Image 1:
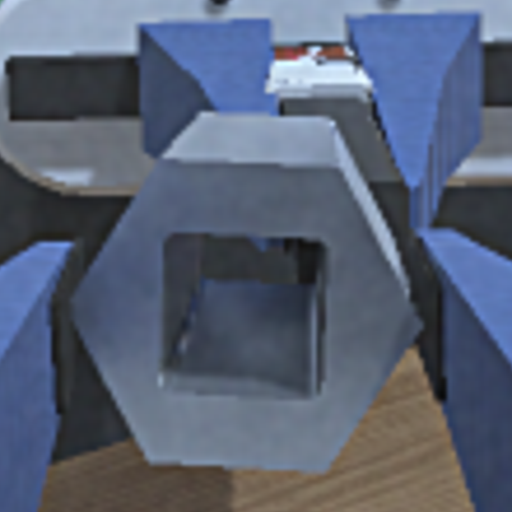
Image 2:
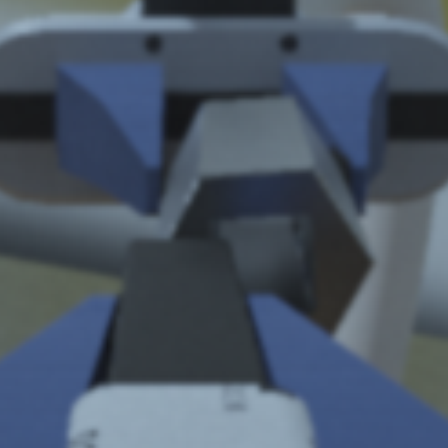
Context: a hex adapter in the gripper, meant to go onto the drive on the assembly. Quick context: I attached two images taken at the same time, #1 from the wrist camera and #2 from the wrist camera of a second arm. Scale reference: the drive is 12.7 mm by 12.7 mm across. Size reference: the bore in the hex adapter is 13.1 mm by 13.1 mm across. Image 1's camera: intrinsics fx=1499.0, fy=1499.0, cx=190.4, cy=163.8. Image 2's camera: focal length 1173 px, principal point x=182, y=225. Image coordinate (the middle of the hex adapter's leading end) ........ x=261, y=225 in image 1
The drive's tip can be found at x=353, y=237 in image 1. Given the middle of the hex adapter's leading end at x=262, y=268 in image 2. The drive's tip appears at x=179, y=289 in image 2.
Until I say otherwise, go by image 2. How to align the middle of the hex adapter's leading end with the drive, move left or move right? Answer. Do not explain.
Left

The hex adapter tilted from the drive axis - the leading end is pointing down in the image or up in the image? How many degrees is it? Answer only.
Down, 5°

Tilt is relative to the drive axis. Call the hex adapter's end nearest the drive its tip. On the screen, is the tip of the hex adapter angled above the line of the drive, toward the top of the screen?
No
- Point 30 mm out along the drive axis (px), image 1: x=378, y=318
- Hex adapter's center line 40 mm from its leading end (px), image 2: x=253, y=187
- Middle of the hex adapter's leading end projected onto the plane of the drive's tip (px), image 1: x=260, y=221
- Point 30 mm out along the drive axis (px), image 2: x=176, y=240
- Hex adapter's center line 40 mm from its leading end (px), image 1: x=247, y=295

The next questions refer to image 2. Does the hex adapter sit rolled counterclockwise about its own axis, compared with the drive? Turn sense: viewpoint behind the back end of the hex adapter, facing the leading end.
No

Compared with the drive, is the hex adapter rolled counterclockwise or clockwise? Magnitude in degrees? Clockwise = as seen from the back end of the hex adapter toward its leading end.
Clockwise, 4°

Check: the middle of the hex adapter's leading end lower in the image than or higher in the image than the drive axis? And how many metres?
Higher, 0.0022 m

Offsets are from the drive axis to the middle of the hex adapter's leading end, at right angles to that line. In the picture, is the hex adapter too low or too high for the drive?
It's too high in the picture.
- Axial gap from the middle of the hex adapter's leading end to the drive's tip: 0.0016 m
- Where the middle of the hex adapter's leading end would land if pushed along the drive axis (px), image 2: x=263, y=271

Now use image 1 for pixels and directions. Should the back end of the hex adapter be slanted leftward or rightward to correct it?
It should be slanted rightward.

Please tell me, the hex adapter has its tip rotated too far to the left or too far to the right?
Too far to the right.
